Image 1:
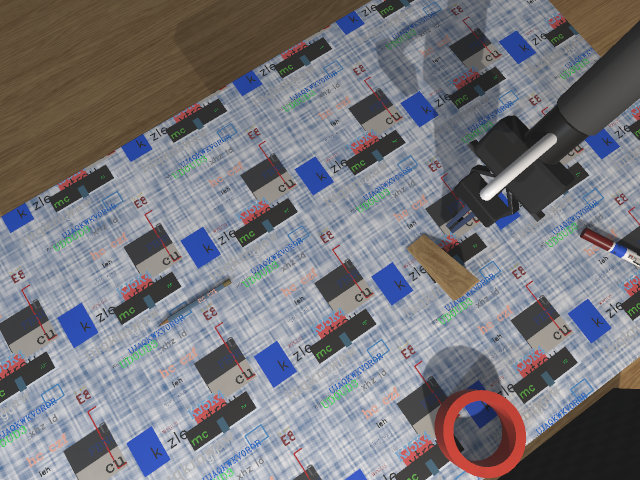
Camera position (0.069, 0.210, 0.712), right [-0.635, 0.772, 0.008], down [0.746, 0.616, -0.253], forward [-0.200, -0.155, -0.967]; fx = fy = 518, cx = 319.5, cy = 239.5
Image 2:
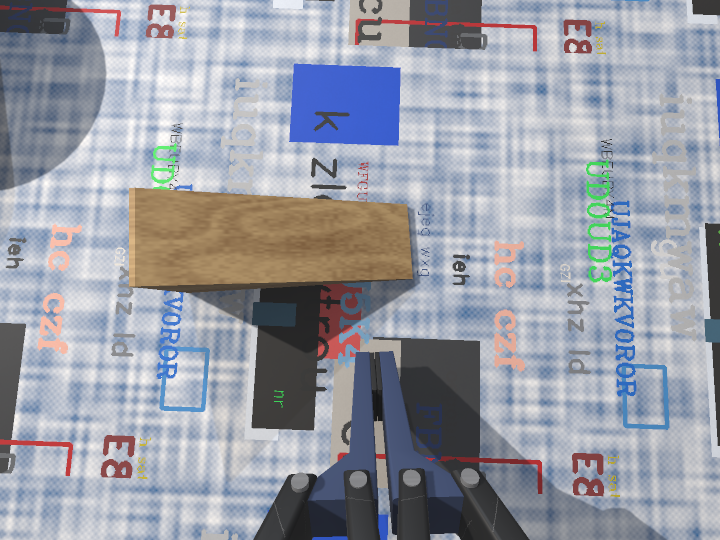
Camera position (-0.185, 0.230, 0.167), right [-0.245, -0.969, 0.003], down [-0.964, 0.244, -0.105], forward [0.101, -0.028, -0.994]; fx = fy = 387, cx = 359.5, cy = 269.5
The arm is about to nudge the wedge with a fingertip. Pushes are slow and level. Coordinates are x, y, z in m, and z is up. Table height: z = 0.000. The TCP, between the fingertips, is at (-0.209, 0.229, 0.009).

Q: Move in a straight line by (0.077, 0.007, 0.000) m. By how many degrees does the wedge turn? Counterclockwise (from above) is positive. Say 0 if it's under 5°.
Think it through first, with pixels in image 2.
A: The push goes from (374, 367) to (312, 189).
In image 2, it goes mostly up.
The center of mass is at (257, 245). Projected to the push's height, it's at (261, 247).
The push's line passes right of the center of mass.
Pushing up, right of the center of mass, turns it counterclockwise.
Answer: 49

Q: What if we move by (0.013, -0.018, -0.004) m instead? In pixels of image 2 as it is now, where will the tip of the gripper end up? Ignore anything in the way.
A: (408, 324)
